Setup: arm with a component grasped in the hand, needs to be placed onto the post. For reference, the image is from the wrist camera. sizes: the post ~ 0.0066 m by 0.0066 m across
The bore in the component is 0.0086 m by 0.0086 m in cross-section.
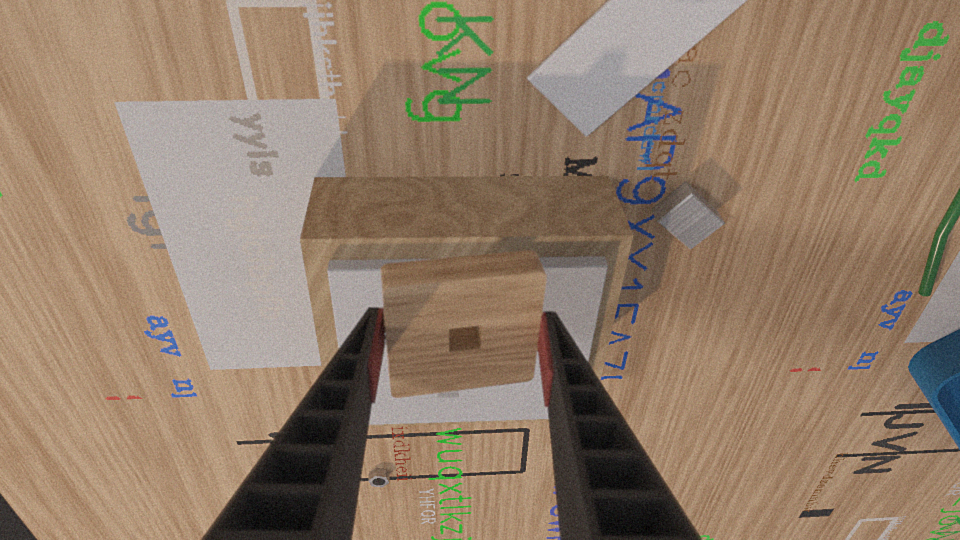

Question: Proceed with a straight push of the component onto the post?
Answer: Not yet. Tilt the component's tail end 7° left, pivoting on its leading end. Shift the component 4.2 mm left and 35.3 mm away from the camera. Then push it straight on.
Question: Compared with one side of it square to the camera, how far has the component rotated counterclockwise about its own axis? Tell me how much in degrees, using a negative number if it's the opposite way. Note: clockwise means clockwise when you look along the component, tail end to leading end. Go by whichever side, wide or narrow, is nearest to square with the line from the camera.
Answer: -11
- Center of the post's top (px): (448, 390)
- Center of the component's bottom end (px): (459, 314)
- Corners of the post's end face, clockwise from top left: (437, 383), (459, 383), (458, 397), (437, 397)
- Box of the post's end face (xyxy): [437, 383, 459, 397]
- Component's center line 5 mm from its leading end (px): (462, 327)
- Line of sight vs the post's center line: 50°
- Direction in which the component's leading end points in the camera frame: [-0.19, -0.63, 0.76]
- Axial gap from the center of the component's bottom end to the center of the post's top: 3.6 mm
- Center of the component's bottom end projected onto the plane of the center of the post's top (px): (458, 305)
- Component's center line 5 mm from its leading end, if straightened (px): (460, 327)
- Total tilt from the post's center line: 7°
